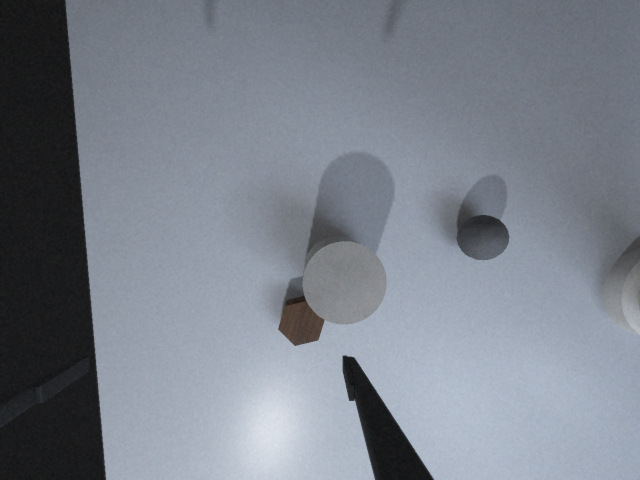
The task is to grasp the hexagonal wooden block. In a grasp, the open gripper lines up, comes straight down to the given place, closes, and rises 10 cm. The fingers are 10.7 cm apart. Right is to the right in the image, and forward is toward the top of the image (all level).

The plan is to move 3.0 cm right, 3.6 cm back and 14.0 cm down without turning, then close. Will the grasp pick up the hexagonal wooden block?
Yes.
